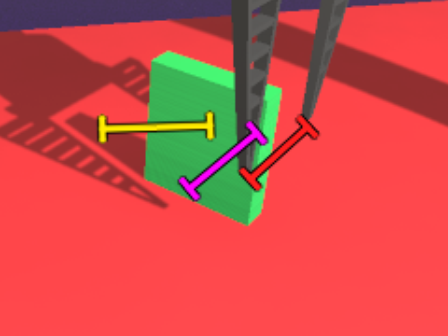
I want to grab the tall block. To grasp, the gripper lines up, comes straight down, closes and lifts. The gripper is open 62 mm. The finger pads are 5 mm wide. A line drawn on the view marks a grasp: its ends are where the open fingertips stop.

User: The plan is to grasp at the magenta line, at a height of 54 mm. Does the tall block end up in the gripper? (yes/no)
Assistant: no
